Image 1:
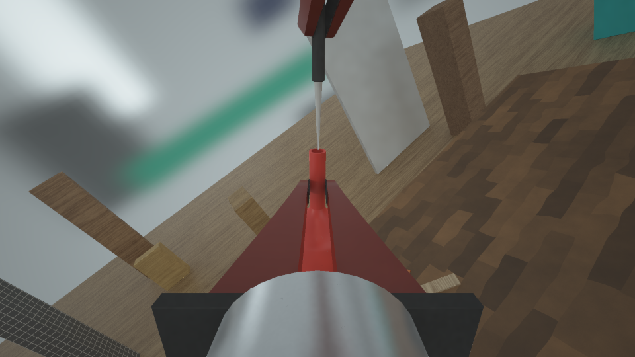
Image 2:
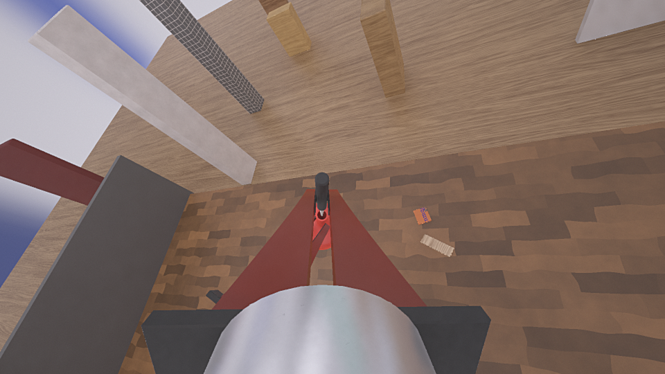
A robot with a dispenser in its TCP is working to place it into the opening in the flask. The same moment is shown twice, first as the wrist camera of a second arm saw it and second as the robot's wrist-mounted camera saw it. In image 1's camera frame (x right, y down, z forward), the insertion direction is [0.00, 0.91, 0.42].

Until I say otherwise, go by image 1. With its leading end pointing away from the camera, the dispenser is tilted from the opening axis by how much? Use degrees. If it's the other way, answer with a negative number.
0

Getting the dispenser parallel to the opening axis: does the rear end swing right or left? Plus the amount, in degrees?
0°

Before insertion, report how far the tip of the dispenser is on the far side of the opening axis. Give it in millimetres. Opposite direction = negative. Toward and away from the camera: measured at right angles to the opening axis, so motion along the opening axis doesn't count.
-0.9
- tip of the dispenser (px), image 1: (318, 149)
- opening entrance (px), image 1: (317, 151)
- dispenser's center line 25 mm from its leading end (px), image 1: (318, 115)
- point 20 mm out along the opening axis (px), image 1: (317, 124)
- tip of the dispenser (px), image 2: (321, 215)
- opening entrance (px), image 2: (321, 214)
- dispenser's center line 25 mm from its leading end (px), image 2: (321, 211)
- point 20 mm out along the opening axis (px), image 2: (321, 211)
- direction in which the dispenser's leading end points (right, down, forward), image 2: [-0.04, 0.28, 0.96]
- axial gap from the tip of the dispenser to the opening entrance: 1.5 mm
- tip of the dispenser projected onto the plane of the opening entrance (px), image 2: (321, 215)
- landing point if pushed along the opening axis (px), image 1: (318, 151)

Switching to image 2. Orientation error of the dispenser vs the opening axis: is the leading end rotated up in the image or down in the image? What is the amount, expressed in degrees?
0°
